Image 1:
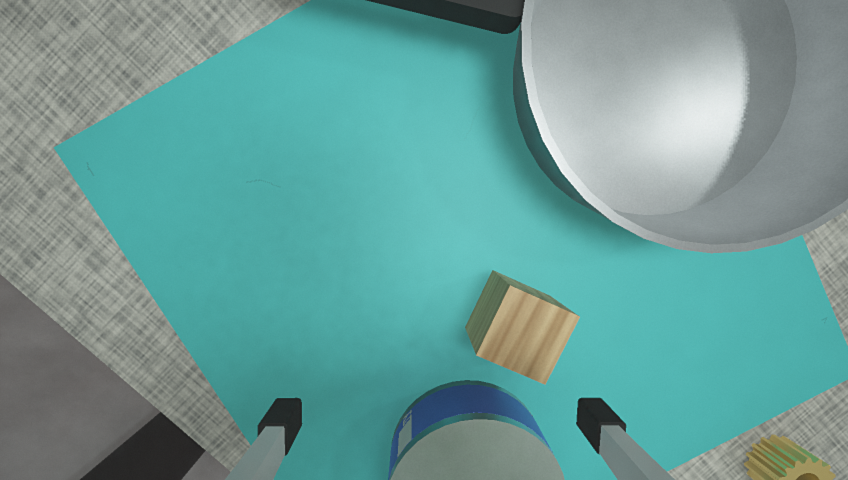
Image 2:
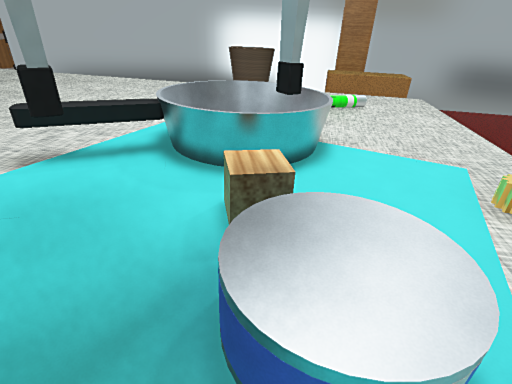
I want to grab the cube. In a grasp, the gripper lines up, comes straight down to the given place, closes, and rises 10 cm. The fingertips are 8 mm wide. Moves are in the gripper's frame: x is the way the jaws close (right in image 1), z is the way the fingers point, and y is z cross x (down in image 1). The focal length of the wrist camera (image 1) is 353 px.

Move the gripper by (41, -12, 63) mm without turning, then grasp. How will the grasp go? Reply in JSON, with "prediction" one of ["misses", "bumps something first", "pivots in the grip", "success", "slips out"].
{"prediction": "success"}

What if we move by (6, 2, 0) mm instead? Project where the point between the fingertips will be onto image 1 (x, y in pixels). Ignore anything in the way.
(457, 417)

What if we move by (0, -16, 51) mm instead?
(433, 315)

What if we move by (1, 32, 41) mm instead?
(434, 422)

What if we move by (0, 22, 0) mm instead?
(439, 471)
